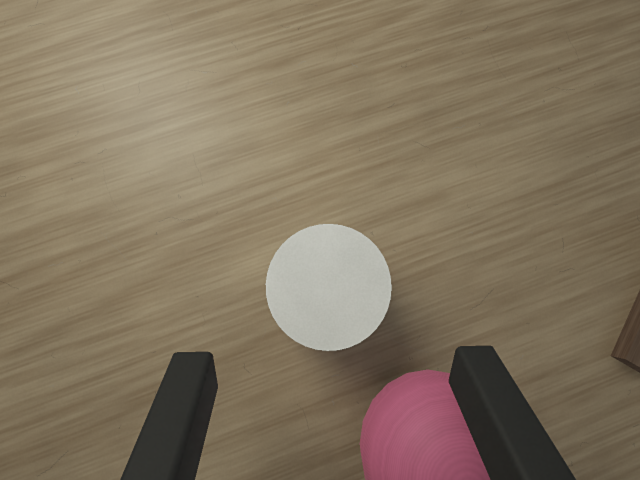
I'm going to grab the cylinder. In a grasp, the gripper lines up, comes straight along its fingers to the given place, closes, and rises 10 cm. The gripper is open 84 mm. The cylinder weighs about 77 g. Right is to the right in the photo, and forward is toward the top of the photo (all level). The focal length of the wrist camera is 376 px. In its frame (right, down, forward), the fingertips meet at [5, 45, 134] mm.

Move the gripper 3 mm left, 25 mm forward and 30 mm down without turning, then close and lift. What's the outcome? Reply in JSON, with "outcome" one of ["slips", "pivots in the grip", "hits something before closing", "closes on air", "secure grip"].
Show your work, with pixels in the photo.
Open fingertips: [227, 296] and [416, 293]
Their height above the table: 26 mm
Way in: clear.
The fingers overlap it by 27 mm from their tips.
Width at the pads: 50 mm
Once gripped, the pads press on it head-on.
Weight: about 77 g
Center of mass: [326, 286]
The pads can hold that.
Answer: {"outcome": "secure grip"}
